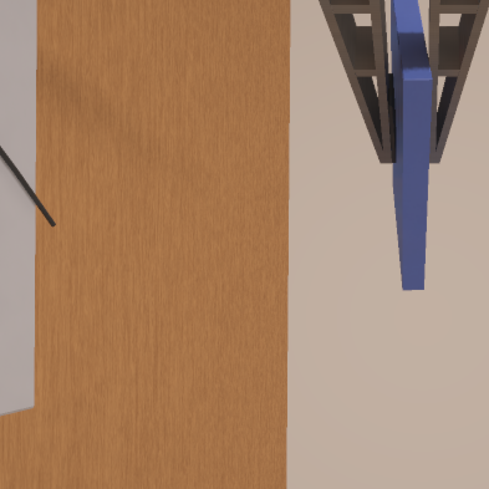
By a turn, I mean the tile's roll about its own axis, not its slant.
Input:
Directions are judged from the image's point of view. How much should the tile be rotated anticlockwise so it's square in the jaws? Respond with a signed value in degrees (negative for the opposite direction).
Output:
-5.0
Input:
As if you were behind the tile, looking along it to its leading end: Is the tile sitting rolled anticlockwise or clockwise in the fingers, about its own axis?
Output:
anticlockwise
